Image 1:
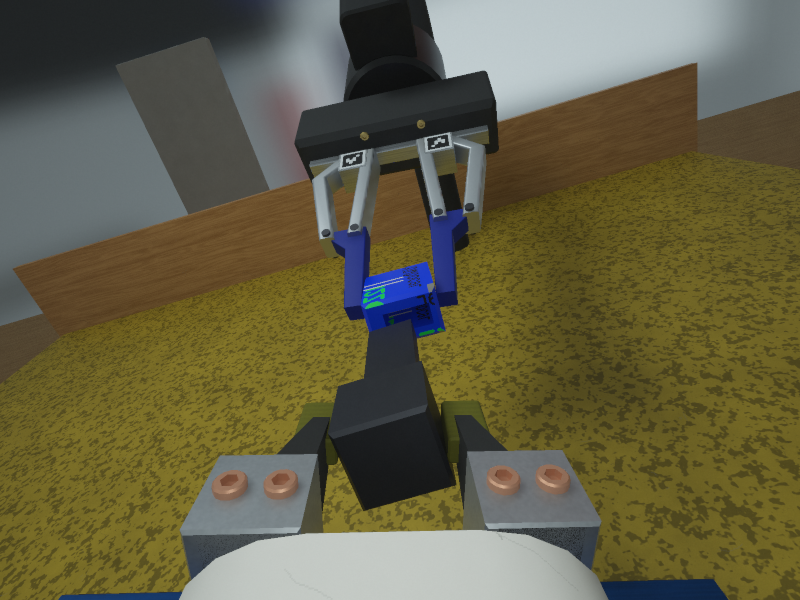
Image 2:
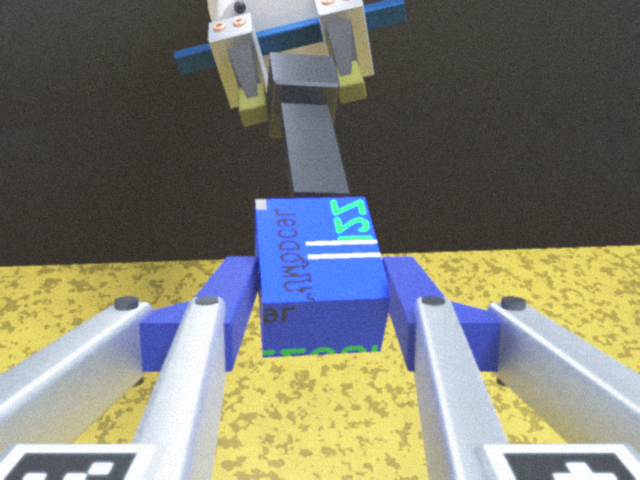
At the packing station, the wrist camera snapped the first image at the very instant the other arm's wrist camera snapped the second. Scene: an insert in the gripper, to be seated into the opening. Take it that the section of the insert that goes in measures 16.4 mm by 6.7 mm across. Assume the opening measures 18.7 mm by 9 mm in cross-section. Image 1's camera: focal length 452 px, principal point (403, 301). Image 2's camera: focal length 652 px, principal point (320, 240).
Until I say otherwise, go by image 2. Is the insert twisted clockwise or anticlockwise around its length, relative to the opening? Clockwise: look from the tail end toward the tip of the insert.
Anticlockwise

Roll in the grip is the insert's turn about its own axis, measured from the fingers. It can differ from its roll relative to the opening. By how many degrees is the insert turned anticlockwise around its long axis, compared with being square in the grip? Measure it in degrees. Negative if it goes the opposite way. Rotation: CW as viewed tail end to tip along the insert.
18

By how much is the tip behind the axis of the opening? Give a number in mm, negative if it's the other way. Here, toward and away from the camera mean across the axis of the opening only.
1.3

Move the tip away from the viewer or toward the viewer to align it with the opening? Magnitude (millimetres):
Toward, 1.3 mm
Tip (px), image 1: (392, 333)
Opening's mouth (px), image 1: (408, 319)
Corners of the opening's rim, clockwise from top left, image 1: (382, 314), (428, 302), (434, 323), (388, 334)
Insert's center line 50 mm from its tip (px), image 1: (393, 407)
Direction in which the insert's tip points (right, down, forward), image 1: [-0.03, -0.33, 0.94]
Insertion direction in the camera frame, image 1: [-0.03, -0.33, 0.94]
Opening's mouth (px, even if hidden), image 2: (301, 223)
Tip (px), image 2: (320, 201)
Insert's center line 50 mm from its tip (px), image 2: (303, 112)
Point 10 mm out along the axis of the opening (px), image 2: (298, 201)
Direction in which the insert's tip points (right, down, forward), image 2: [0.12, 0.67, -0.74]
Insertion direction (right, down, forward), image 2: [0.12, 0.67, -0.74]
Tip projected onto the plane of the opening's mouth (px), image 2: (324, 222)
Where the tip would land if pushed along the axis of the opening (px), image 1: (392, 323)
